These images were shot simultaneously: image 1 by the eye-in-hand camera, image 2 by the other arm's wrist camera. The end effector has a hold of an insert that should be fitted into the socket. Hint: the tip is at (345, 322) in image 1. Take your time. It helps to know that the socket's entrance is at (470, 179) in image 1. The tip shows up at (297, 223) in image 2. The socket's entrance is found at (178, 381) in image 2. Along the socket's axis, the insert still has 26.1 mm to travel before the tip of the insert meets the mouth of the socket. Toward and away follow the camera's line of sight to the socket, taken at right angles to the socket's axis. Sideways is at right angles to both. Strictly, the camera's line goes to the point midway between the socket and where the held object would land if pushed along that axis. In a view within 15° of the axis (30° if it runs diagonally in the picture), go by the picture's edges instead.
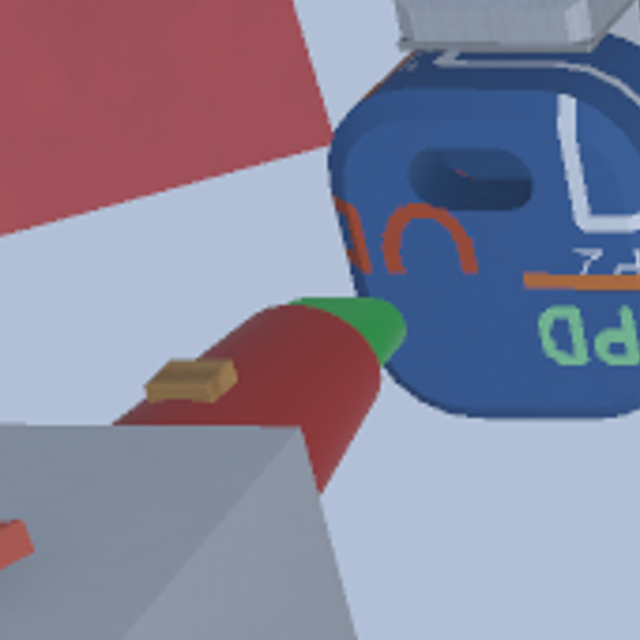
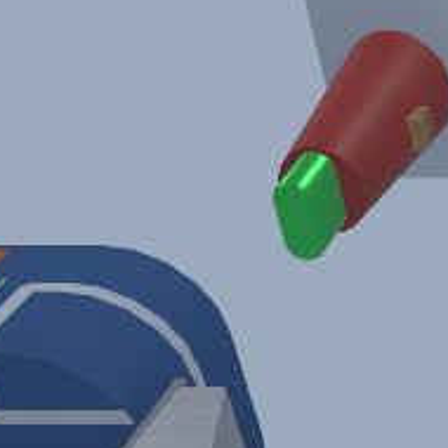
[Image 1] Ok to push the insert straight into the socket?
Yes. It's lined up and straight, so push it straight in.
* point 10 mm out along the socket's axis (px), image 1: (426, 229)
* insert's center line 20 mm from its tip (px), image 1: (223, 462)
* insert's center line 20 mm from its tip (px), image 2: (365, 133)
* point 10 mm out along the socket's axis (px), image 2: (229, 314)
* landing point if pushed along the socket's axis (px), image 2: (178, 381)
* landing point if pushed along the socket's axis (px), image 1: (470, 179)
